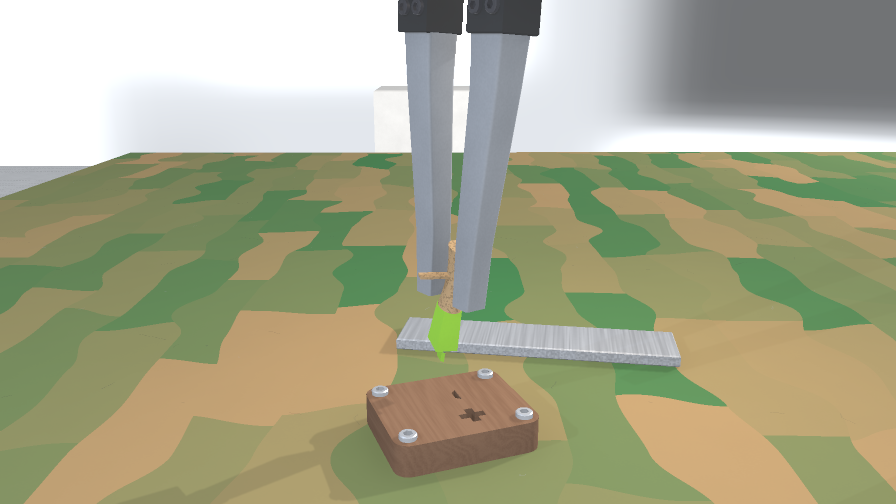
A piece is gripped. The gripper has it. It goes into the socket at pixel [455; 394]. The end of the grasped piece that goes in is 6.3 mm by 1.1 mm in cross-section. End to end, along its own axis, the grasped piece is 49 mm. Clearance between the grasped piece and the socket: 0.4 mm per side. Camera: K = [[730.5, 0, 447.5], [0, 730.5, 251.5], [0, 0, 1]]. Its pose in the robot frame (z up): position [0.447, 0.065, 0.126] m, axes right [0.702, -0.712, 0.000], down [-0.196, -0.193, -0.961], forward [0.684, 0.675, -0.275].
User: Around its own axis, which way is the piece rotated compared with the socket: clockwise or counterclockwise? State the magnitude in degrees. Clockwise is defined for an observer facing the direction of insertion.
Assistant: Can't tell exactly from this view: probably between 21.0 degrees clockwise and 9.0 degrees counterclockwise. I'd look again from closer, or from another side.
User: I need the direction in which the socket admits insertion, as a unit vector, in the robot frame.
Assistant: [0.00, 0.00, -1.00]
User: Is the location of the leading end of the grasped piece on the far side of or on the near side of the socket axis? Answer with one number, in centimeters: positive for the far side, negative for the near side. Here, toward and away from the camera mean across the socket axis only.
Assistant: 0.77
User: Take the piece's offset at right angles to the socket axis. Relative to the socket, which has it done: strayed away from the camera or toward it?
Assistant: away
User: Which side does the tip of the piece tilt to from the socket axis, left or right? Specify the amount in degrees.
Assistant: 9.2 degrees left
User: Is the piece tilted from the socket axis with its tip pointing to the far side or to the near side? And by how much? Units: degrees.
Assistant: 10.6 degrees to the far side
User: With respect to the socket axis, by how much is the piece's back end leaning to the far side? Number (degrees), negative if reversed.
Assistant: -10.6
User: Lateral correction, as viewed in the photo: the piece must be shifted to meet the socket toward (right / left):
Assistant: Right
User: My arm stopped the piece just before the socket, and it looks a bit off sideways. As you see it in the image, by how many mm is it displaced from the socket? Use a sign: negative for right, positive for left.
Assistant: +6.2 mm
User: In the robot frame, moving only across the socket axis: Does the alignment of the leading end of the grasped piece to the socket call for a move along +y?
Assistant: no
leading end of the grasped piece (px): x=439, y=357
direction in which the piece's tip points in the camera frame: [-0.16, 0.88, 0.44]
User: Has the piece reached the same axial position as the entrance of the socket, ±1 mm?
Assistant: no
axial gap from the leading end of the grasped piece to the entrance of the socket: 1.22 cm
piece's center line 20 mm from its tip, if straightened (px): x=439, y=310
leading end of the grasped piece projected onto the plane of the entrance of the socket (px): x=439, y=385
